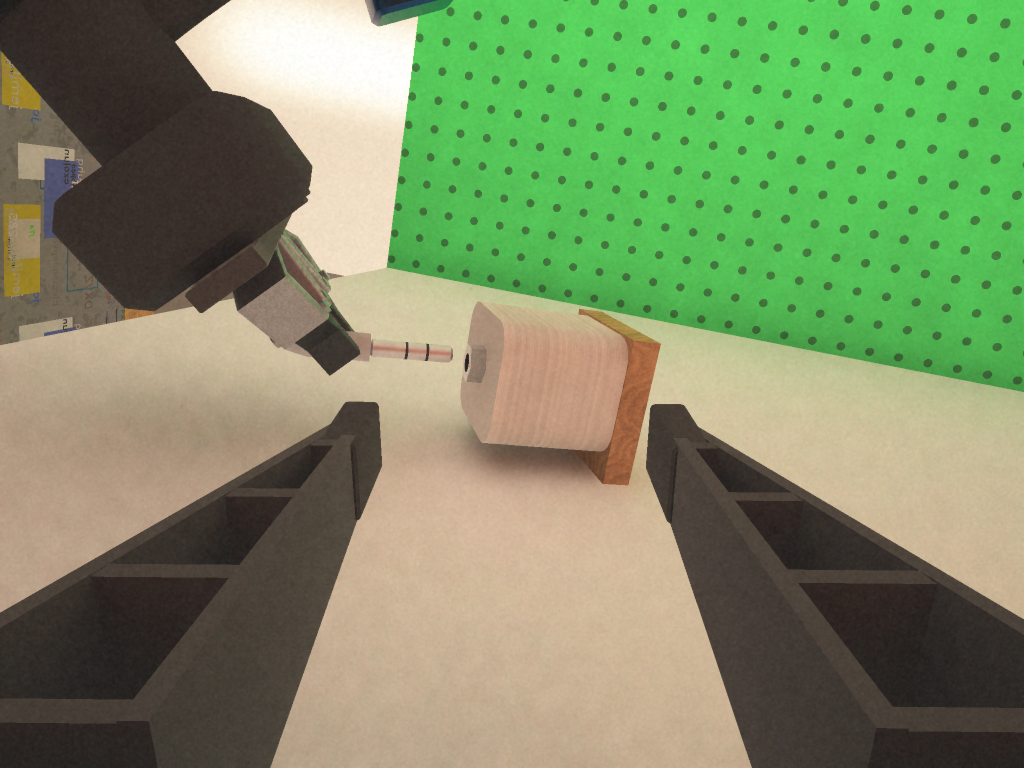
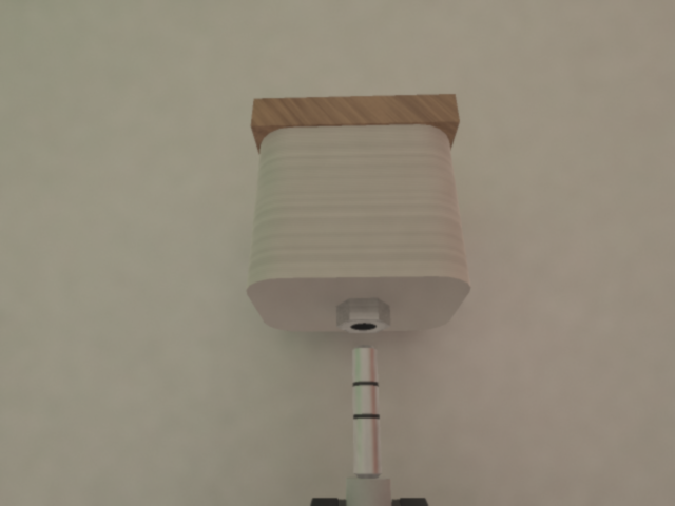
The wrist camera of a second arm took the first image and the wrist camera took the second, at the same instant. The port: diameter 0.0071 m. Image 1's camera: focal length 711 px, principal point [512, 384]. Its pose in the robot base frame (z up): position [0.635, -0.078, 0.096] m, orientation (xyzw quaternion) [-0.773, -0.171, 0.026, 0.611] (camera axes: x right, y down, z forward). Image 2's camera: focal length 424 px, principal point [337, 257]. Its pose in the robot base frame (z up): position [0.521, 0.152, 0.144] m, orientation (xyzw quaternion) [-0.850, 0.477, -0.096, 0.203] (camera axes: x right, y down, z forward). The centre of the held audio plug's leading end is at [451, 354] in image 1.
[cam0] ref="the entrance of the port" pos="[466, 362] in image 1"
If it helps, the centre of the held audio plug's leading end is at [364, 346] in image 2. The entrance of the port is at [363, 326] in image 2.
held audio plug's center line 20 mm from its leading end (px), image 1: [397, 349]
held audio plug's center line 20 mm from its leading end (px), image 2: [366, 430]
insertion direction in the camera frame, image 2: [0.00, -0.90, 0.44]
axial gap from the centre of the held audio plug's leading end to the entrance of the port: 6 mm
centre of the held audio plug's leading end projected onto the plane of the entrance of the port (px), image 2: [363, 323]
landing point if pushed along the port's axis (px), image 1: [467, 356]
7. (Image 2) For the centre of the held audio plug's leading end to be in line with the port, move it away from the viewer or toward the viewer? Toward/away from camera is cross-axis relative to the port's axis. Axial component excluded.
away
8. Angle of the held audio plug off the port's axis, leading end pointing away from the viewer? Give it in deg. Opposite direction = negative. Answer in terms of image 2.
-1
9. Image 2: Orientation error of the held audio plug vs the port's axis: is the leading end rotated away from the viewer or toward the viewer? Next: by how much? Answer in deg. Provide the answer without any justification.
1° toward
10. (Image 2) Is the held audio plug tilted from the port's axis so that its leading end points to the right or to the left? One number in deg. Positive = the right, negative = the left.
0
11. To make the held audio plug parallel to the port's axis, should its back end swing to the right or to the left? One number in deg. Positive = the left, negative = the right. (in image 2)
0
